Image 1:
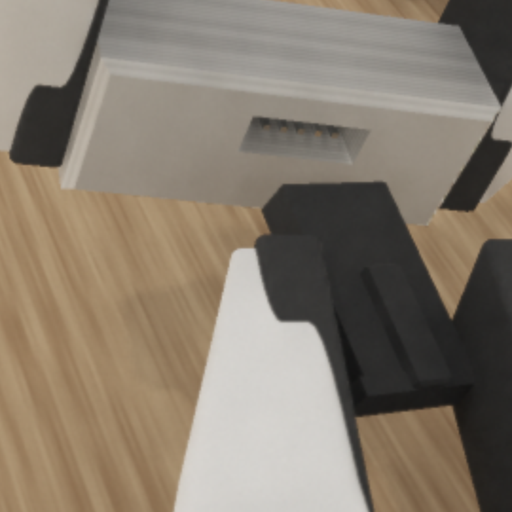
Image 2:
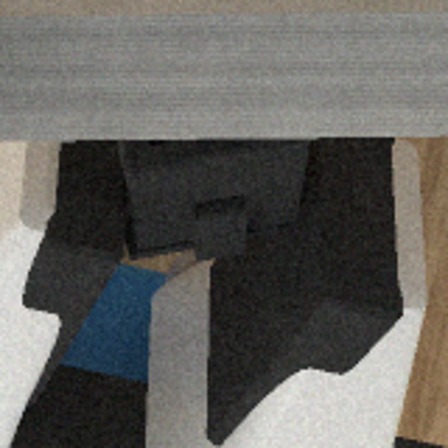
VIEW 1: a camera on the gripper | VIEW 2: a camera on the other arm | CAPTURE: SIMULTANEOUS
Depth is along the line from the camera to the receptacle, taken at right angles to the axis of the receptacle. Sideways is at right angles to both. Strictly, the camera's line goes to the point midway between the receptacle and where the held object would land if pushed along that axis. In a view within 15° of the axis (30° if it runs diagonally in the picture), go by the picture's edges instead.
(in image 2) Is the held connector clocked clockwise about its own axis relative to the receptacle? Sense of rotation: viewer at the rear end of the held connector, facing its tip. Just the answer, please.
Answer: yes
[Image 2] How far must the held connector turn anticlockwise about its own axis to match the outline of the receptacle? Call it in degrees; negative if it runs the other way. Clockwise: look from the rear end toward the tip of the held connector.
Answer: 5
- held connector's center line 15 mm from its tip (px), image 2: x=210, y=185
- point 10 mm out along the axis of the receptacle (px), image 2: x=207, y=134
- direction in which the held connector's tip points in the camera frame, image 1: [-0.25, -0.85, 0.46]
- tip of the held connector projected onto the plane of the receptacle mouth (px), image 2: x=237, y=63
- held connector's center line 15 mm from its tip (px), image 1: x=378, y=319
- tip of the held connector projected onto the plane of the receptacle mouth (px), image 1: x=304, y=139
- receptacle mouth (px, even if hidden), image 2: x=238, y=61
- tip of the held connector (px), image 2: x=211, y=127
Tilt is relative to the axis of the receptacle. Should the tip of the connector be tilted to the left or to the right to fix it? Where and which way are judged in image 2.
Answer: The tip should be tilted to the right.
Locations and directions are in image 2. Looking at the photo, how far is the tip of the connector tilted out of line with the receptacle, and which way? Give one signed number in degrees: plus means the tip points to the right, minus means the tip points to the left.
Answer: -6°
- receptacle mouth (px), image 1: x=304, y=140
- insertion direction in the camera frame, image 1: [-0.07, -0.74, 0.67]
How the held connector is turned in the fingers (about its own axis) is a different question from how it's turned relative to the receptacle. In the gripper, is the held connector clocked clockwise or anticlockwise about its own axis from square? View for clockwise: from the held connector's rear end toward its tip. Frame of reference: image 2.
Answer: clockwise
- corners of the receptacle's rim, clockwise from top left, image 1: x=253, y=116, x=371, y=130, x=352, y=164, x=237, y=151
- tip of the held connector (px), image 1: x=322, y=193
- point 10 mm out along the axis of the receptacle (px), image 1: x=325, y=204
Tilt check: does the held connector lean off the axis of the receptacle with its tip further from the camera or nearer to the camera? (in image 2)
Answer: nearer
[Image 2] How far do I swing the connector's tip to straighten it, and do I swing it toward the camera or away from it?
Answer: 17°, away from the camera
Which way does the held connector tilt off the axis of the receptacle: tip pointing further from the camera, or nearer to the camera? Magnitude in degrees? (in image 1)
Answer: 17 degrees nearer
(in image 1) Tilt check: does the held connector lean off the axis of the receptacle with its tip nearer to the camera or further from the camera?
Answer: nearer
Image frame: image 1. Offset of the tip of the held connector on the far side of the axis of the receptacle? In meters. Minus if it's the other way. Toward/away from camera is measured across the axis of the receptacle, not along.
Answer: -0.0002
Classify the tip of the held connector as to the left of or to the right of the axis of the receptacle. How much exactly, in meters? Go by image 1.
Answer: 0.0000 m
